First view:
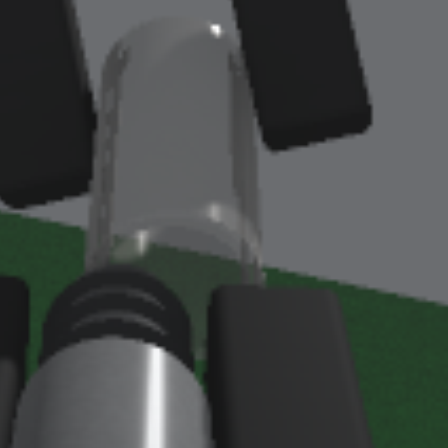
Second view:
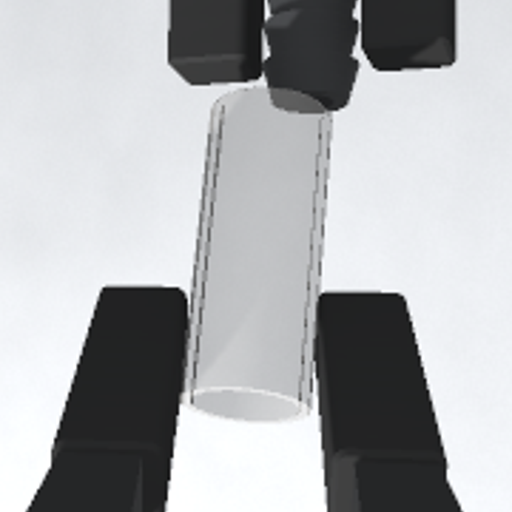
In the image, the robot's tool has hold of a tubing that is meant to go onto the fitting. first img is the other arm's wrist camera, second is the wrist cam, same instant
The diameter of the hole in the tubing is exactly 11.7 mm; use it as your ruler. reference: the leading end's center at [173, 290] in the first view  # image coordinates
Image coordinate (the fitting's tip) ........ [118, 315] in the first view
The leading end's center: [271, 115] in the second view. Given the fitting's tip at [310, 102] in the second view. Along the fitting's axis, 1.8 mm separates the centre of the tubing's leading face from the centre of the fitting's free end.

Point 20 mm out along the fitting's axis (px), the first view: [122, 225]
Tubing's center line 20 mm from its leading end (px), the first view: [175, 163]
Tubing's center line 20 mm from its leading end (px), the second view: [256, 277]
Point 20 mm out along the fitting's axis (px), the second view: [306, 273]
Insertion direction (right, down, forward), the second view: [0.03, -0.98, 0.17]
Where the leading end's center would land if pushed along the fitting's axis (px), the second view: [271, 100]
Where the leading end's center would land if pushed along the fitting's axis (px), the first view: [173, 299]
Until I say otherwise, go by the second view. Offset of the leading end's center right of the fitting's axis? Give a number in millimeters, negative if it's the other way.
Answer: -4
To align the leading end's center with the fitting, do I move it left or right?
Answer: Right
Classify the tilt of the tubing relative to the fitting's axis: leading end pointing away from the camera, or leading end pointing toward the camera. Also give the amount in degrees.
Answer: Away, 11 degrees
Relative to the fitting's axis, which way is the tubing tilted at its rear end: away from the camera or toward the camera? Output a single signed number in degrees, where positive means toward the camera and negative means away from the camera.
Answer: 11
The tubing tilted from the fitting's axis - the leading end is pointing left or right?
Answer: Right
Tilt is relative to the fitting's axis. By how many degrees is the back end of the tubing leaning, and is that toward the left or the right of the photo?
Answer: 3°, toward the left.
